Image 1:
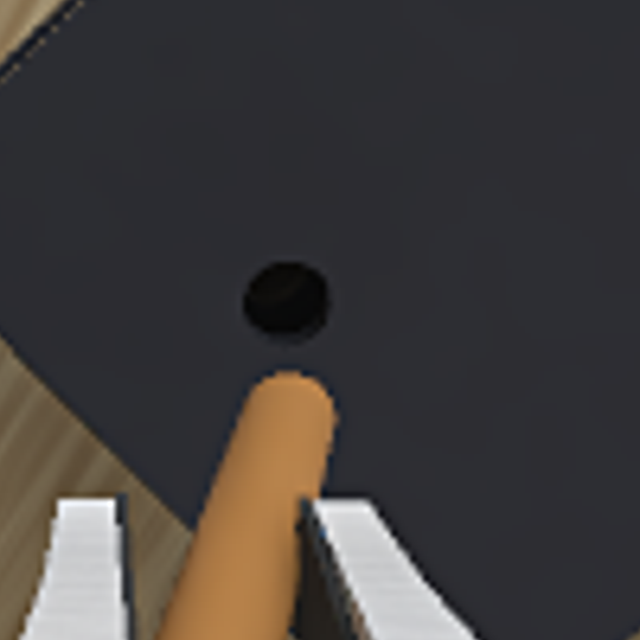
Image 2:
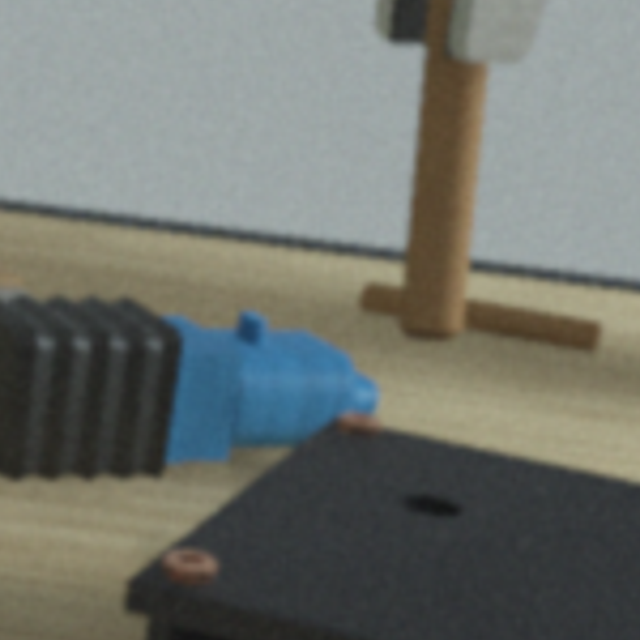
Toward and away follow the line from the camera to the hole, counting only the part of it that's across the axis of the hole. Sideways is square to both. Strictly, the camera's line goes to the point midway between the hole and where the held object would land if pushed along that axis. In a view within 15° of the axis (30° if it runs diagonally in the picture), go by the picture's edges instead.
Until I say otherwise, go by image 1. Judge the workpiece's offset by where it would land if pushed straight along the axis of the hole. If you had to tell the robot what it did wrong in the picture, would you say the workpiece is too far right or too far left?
I'd say it's too far left.
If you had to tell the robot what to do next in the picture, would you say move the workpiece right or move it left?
I'd say move it right.
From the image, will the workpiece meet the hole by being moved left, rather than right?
No
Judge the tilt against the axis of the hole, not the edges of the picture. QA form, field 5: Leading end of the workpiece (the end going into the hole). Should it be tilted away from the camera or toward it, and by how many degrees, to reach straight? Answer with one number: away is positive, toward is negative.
-5°
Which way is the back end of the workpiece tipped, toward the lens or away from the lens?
Toward the lens
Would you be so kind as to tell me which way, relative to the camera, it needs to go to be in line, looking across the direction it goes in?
Toward the camera
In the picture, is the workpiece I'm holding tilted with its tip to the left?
No
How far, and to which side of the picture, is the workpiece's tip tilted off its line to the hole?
10° to the right
